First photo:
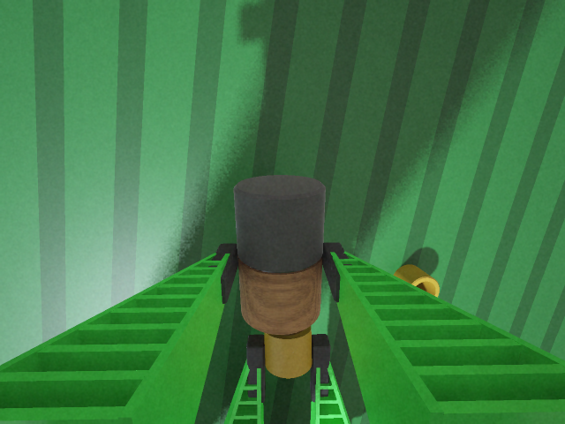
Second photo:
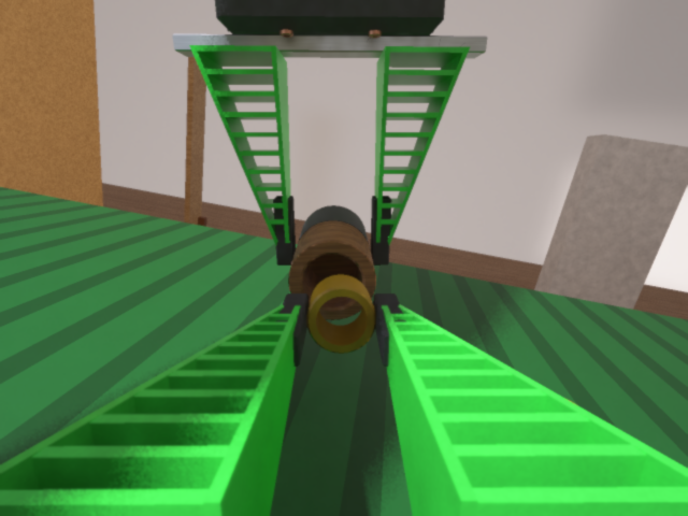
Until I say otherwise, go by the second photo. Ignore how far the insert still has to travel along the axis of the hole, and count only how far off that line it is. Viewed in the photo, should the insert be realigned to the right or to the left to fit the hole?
Left

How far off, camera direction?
3 mm too far from the camera.

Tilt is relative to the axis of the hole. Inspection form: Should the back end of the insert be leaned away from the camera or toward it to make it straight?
The back end should be leaned 13° away from the camera.

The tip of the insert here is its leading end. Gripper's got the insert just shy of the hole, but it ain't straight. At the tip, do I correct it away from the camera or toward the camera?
Toward

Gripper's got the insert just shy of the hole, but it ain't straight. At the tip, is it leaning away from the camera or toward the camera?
Away
